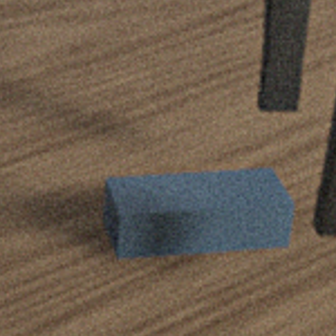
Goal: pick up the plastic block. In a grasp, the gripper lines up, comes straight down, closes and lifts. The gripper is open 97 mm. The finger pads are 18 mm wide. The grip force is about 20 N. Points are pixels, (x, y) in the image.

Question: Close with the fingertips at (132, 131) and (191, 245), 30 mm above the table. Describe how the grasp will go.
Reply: The fingers miss it, and close on air.
